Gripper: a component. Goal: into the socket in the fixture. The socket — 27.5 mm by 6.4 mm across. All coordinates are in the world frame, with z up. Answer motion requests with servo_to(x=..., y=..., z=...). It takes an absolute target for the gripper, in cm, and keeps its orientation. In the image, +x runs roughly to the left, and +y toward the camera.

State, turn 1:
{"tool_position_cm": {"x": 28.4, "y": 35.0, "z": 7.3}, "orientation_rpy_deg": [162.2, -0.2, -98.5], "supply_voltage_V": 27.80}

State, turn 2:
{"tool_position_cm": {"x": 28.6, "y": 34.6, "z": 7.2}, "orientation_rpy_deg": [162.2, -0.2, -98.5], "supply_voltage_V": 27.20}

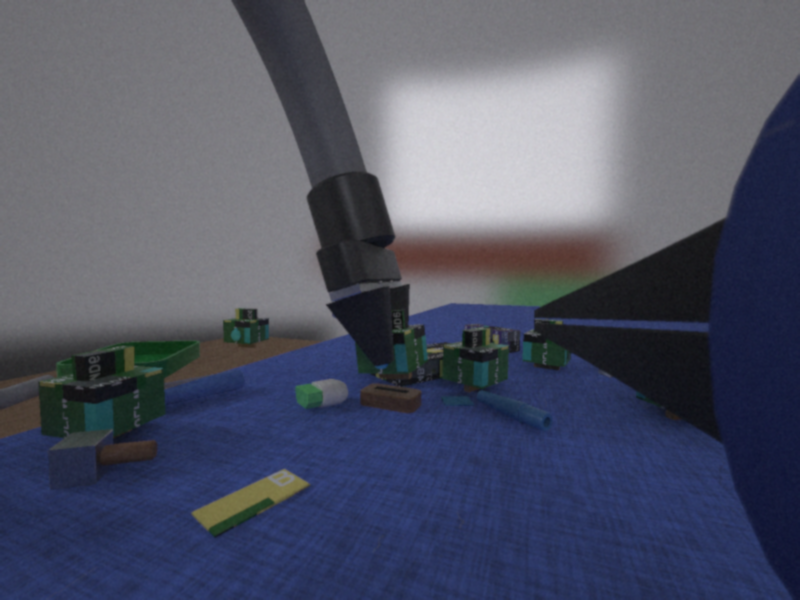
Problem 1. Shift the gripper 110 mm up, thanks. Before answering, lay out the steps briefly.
Now at {"x": 28.6, "y": 34.6, "z": 7.2}
Move by {"x": 0.0, "y": 0.0, "z": 11.0}
x: 28.6 + 0.0 = 28.6
y: 34.6 + 0.0 = 34.6
z: 7.2 + 11.0 = 18.2
Answer: servo_to(x=28.6, y=34.6, z=18.2)
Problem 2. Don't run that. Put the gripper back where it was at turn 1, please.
servo_to(x=28.4, y=35.0, z=7.3)
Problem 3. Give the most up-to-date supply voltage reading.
27.20 V
